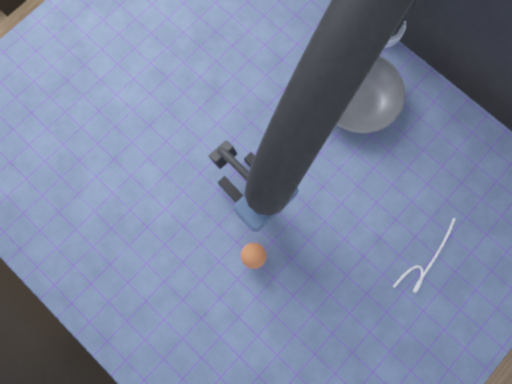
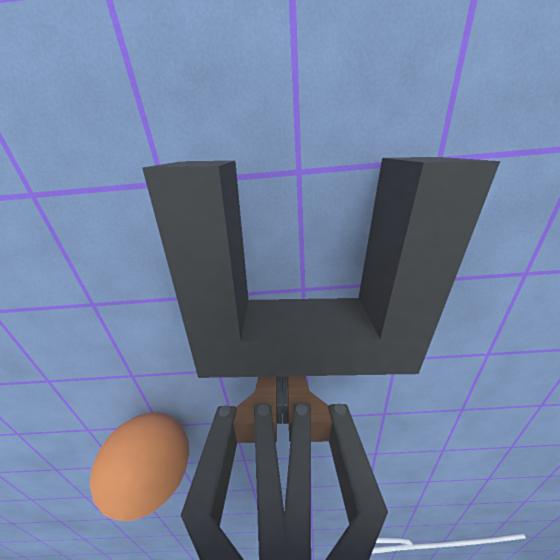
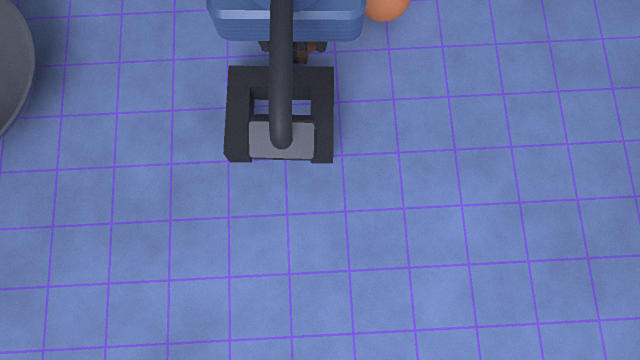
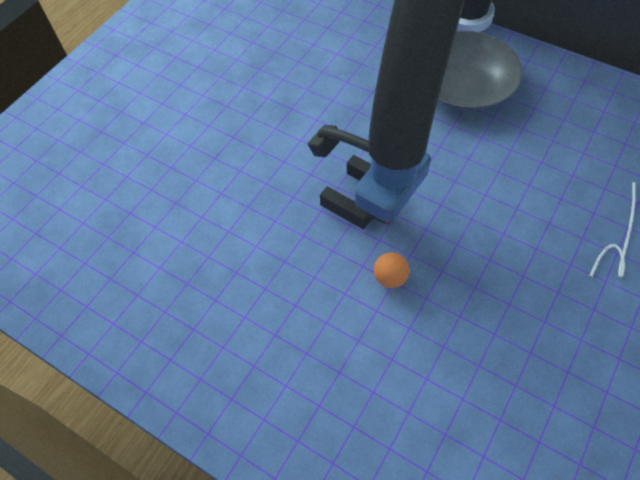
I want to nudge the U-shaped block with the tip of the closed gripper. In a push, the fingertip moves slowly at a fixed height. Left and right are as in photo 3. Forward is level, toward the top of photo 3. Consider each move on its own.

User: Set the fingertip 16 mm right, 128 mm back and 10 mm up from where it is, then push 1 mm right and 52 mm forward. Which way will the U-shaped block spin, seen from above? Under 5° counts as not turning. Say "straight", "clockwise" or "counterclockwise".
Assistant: counterclockwise

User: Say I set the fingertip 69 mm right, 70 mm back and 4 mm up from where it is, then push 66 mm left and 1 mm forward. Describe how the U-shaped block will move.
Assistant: It slides, and turns clockwise by about 15° (seen from above).

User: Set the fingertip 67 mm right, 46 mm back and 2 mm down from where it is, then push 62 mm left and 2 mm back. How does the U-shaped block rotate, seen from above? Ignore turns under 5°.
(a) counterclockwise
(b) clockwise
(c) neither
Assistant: c

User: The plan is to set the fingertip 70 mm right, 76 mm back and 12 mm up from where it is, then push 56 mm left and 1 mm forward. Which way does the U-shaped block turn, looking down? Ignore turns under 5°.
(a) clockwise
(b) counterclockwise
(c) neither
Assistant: a

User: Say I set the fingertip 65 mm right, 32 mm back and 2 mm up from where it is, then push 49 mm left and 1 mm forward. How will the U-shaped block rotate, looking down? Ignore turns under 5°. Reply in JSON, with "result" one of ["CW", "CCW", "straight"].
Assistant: {"result": "CCW"}
